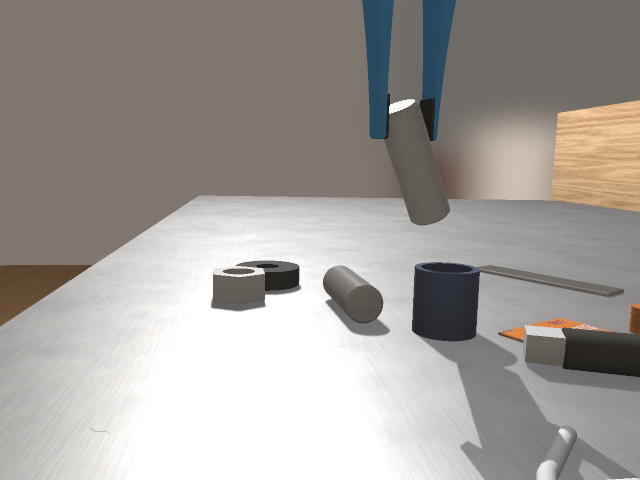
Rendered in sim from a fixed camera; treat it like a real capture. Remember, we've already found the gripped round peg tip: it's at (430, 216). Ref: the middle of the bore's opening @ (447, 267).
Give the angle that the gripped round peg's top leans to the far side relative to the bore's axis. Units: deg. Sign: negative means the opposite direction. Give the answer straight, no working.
-20
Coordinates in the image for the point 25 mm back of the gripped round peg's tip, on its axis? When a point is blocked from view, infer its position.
(417, 174)
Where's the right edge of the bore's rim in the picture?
(473, 269)
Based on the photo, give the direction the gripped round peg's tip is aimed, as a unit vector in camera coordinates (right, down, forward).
[0.35, 0.86, 0.38]
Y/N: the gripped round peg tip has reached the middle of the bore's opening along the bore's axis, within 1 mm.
no
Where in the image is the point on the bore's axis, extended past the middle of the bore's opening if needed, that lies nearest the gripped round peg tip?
(449, 218)
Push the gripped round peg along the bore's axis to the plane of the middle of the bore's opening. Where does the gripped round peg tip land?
(428, 263)
